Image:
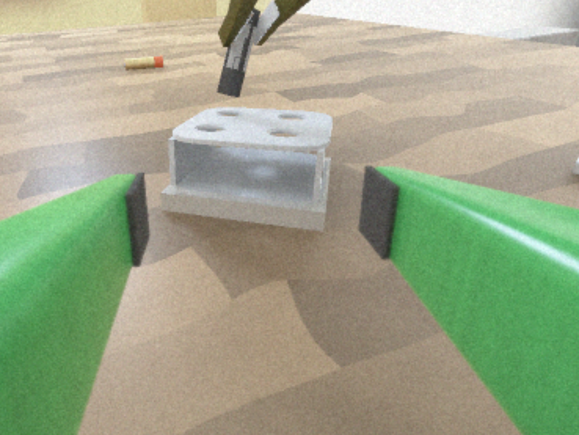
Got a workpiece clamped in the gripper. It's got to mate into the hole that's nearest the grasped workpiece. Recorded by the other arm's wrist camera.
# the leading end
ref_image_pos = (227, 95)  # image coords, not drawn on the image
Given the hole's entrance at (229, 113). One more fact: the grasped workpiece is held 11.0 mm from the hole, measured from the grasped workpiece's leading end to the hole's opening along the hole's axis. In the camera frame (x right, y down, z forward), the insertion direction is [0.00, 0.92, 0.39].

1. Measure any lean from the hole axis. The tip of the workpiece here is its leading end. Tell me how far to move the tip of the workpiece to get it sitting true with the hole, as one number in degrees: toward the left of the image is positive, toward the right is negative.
-13°
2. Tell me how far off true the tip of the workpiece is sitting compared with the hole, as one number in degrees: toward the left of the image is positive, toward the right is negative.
13°
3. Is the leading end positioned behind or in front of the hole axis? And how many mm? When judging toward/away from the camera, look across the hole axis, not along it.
Hard to tell from this view: probably between 16 mm in front and 4 mm behind. I'd look again from closer, or from another side.
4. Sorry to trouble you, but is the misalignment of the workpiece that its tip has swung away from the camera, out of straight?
No
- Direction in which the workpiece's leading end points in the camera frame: [-0.23, 0.93, 0.27]
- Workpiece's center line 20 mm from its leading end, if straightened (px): (228, 60)
